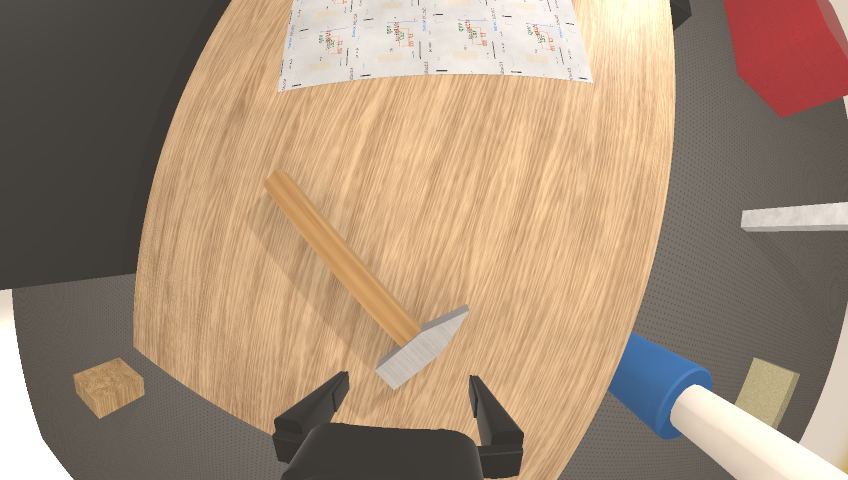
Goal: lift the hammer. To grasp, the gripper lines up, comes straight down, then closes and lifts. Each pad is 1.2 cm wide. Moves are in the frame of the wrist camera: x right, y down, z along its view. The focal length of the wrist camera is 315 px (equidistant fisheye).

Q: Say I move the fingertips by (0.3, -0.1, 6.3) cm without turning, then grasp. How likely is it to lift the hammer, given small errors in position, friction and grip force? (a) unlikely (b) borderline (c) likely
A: b

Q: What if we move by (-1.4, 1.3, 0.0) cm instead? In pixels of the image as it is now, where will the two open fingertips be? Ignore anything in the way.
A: (328, 397) and (443, 404)

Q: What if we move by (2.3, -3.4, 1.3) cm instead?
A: (389, 319) and (505, 319)

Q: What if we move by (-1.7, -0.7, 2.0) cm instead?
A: (330, 354) and (437, 359)

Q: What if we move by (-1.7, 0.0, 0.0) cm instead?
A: (321, 377) and (438, 384)
